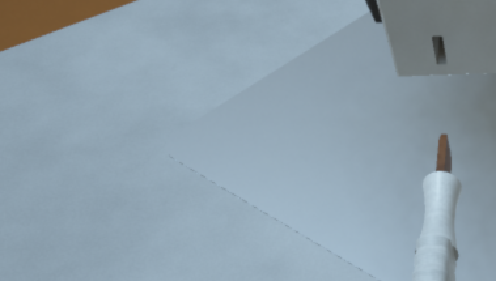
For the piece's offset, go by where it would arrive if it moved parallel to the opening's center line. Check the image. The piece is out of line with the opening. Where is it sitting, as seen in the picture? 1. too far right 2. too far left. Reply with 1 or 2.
1
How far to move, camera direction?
2 mm toward the camera.
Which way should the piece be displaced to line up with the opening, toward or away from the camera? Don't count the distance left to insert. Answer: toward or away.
toward
